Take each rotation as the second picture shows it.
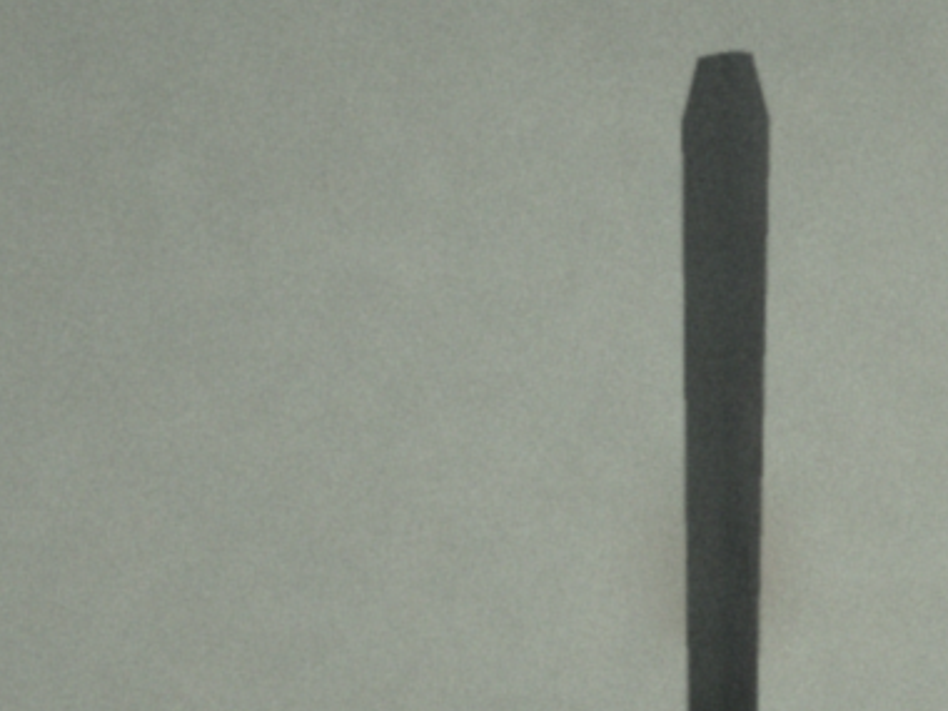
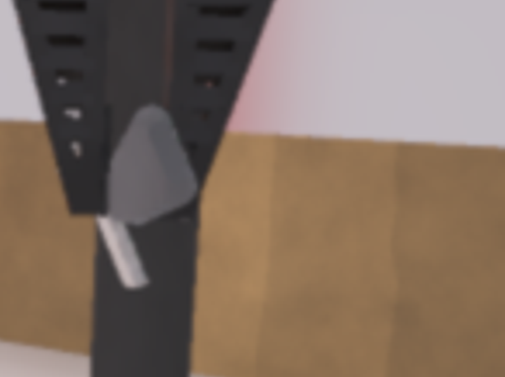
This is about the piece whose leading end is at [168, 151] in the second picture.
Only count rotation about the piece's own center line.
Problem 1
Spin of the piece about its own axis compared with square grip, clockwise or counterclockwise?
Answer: Counterclockwise

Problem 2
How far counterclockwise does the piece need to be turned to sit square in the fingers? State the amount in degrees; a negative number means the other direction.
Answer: -25
